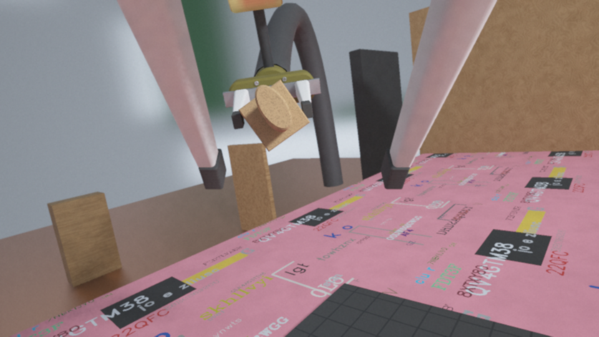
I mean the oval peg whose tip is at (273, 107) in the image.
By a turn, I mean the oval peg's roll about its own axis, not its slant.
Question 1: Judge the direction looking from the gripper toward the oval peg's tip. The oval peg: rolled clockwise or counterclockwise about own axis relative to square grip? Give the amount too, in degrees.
Clockwise, 27 degrees
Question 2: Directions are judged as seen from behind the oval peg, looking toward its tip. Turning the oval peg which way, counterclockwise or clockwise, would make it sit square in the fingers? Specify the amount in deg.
Counterclockwise, 27 degrees
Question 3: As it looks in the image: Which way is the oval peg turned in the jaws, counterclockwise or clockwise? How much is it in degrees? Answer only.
Counterclockwise, 27 degrees
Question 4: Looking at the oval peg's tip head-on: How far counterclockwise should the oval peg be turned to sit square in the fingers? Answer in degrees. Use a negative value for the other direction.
-27
